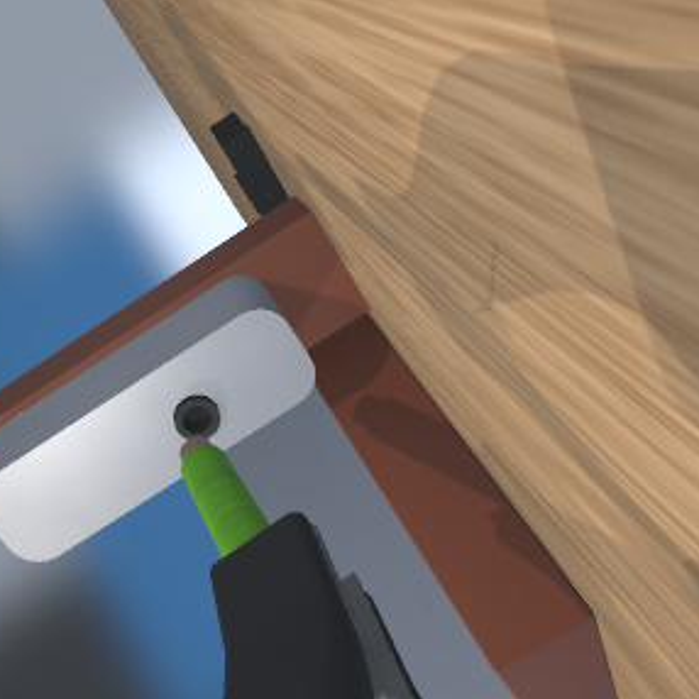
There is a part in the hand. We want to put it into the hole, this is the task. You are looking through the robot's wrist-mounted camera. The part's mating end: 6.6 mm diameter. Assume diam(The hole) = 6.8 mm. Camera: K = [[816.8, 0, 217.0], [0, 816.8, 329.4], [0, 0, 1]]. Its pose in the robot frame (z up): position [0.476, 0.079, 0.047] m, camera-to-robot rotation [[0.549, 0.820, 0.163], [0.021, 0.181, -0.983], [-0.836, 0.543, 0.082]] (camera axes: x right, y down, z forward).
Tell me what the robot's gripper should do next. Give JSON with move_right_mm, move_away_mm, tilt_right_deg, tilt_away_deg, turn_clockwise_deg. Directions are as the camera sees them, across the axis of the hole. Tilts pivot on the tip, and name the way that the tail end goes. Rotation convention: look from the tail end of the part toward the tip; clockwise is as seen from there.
{"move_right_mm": 1.7, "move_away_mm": 7.6, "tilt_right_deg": -8, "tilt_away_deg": 0, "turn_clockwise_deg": 0}
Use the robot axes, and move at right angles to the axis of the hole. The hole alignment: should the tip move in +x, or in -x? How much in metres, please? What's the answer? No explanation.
+x, 0.0076 m
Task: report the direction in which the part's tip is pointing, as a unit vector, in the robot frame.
[-0.24, -0.96, 0.14]
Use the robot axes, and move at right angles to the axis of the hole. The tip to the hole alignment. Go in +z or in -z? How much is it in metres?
+z, 0.0012 m
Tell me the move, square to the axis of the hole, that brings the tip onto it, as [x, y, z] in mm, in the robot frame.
[7.6, -1.5, 1.2]
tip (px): (196, 451)
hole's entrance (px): (197, 420)
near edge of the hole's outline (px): (194, 407)
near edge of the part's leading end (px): (192, 436)
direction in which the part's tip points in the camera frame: [-0.26, -0.29, 0.92]
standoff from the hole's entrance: 0.0282 m
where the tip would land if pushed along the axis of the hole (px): (183, 392)
